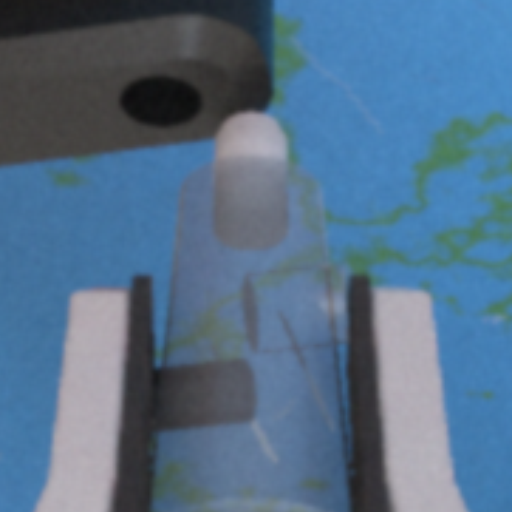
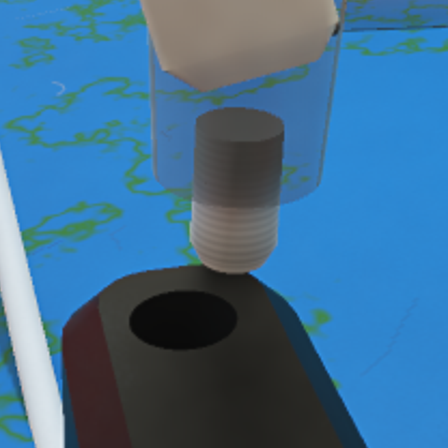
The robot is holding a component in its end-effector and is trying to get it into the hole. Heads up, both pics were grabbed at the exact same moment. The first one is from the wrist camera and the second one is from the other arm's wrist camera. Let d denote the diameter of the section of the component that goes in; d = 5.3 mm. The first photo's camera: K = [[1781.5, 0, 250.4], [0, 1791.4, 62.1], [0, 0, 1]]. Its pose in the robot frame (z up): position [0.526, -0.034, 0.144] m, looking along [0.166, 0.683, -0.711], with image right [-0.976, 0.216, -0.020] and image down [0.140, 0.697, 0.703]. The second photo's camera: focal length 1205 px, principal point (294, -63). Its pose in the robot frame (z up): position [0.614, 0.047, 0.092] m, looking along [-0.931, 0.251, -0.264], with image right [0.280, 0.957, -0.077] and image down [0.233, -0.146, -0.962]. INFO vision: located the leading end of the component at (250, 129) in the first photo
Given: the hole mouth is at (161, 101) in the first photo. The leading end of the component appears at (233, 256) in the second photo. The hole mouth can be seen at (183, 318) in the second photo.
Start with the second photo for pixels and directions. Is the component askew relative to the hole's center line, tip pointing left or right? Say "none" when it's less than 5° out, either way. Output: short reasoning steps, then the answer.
Tip at (233, 256)
10 mm back along its center line: (241, 104)
If it were straight, that would be at (234, 105)
The difference has a component of 6.7 px right
At about 16.8 px/mm, that's 6.7 / 16.8 = 0.4 mm
Its rear end leans asin(0.4 / 10) = 2° that way, so its tip points left
=> none

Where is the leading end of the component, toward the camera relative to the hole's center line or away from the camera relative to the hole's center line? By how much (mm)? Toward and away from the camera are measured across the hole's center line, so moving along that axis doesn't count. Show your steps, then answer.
The second photo: tip at (233, 256), hole at (183, 318)
The first photo: tip at (250, 129), hole at (161, 101)
Let g be the gap along the axis, d the offset away from the second photo's camera, and s the offset to the right in the second photo
s ≈ 2.9 mm
In the second photo it looks 3.6 mm out along the axis: 0.85 g + 0.53 d - 0.01 s = 3.6
In the first photo it looks 6.7 mm across the axis (right is positive): 1.0 d + 0.07 s = 6.7
Solving: g = 0.2 mm, d = 6.5 mm
=> Away, 6.5 mm

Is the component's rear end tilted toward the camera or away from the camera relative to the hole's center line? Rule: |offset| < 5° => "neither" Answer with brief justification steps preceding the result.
Tip at (233, 256)
10 mm back along its center line: (241, 104)
If it were straight, that would be at (234, 105)
The difference has a component of 0.6 px away from the camera
At about 6.42 px/mm, that's 0.6 / 6.42 = 0.1 mm
Its rear end leans asin(0.1 / 10) = 1° that way, so its tip points toward the camera
=> neither

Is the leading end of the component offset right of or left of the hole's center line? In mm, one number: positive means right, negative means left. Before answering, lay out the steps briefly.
Tip at (233, 256), hole at (183, 318)
Gap along the axis ≈ 0.2 mm
Pushed straight in, it lands at (233, 259)
Its miss has a component of 49.2 px right
Scale that way ≈ 17.01 px/mm
Offset = 49.2 / 17.01 = 2.9 mm
=> 2.9
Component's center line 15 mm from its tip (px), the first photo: (250, 308)
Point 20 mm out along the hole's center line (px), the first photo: (148, 342)
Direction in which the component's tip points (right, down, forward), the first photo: [0.00, -0.80, 0.61]
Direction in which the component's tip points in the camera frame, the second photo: [-0.06, 0.97, 0.24]
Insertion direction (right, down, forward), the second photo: [-0.02, 0.97, 0.25]
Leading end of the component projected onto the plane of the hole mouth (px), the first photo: (250, 126)
